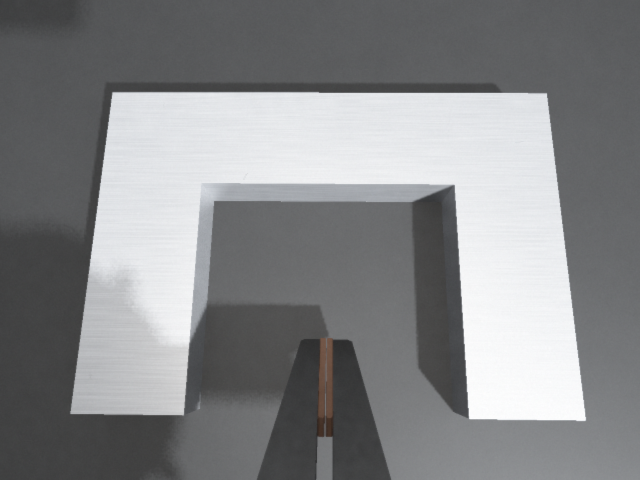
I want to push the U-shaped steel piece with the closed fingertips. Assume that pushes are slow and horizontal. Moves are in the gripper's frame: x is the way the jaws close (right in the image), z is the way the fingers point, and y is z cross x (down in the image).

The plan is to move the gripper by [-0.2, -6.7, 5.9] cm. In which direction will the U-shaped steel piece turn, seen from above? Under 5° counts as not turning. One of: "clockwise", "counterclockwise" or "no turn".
no turn

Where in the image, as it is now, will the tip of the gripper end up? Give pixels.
[326, 54]
